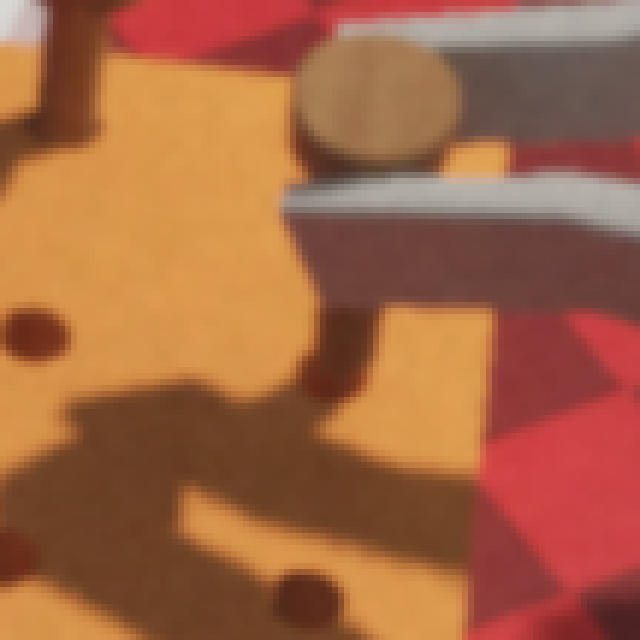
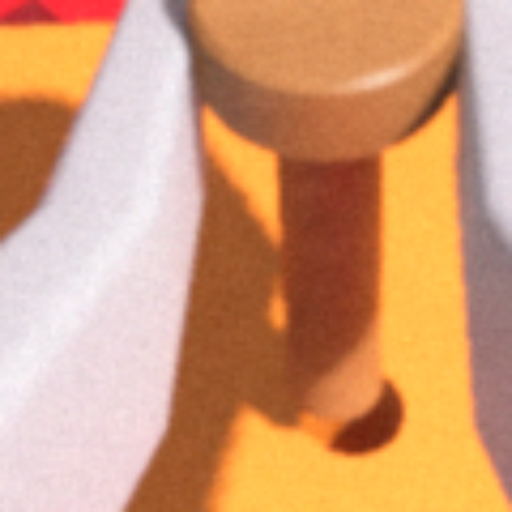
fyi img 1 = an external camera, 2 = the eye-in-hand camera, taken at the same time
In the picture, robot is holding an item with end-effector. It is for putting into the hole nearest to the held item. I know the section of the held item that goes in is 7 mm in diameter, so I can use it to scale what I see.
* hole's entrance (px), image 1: (331, 374)
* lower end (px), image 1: (345, 352)
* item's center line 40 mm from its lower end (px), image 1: (374, 102)
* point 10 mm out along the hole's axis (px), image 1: (342, 307)
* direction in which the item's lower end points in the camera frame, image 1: [0.01, 0.53, 0.85]
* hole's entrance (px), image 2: (351, 409)
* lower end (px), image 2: (334, 380)
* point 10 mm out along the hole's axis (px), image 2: (365, 334)
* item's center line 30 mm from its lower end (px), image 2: (328, 109)
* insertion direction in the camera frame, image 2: [-0.11, 0.69, 0.72]
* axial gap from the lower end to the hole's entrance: 5.7 mm
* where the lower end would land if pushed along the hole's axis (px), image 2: (327, 421)
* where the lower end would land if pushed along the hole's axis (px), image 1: (338, 389)
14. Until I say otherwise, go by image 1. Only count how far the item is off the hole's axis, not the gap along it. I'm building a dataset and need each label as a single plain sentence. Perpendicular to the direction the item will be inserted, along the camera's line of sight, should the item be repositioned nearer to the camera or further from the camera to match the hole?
It should be repositioned further from the camera.
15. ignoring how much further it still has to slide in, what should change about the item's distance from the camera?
make it farther
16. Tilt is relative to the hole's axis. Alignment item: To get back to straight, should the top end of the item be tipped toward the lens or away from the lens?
The top end should be tipped 6° away from the lens.
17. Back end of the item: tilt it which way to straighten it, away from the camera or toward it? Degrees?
Away from the camera, 6°
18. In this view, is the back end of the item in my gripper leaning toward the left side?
Yes
